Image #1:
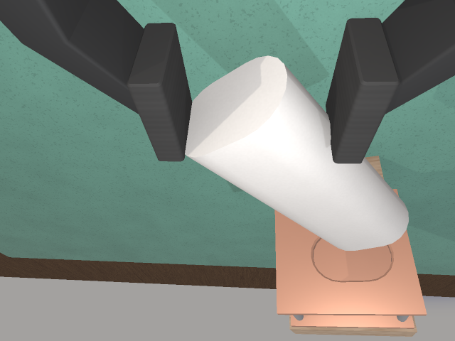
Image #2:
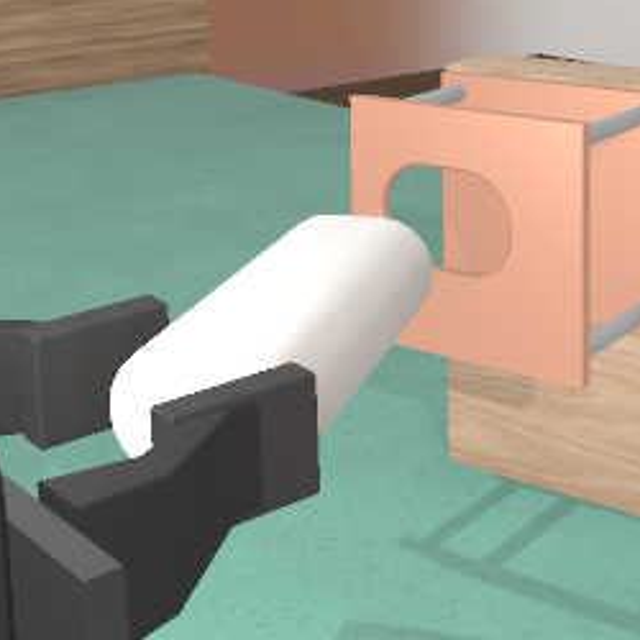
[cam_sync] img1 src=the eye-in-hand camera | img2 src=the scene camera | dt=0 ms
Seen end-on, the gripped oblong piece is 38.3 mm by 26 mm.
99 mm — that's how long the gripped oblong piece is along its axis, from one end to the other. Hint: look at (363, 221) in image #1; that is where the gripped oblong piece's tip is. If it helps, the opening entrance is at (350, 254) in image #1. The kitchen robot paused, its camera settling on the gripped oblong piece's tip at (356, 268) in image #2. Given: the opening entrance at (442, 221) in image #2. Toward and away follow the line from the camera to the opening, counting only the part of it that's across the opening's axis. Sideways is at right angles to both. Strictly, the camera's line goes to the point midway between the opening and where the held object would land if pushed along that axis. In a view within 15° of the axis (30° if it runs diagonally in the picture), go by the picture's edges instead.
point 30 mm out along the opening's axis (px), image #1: (349, 233)
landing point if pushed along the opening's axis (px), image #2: (419, 241)
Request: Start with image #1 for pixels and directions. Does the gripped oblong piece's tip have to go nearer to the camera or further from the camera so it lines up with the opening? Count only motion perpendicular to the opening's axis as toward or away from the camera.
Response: nearer
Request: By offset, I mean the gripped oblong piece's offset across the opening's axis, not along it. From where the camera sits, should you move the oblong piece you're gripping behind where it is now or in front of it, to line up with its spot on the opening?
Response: In front
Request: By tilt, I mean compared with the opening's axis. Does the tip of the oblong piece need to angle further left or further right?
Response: Further left
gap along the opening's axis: 2.71 cm
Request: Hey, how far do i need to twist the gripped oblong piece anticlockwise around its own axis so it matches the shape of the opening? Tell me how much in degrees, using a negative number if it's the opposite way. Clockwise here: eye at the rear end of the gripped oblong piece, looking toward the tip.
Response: 0.0
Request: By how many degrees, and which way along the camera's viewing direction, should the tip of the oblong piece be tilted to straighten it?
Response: 4.2° toward the camera
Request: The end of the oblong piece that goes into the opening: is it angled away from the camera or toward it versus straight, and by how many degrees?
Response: Away from the camera, 4.2°
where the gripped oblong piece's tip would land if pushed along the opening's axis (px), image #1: (363, 241)
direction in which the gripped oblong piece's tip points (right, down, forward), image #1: [0.64, 0.41, 0.65]
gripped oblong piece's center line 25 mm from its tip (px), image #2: (326, 297)
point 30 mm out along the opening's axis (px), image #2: (372, 249)
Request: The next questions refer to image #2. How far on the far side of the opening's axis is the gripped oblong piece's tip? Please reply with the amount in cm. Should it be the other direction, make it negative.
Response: 0.95
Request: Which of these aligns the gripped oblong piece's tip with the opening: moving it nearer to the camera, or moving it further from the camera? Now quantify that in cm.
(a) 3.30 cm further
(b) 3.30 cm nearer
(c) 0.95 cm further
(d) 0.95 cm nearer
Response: d
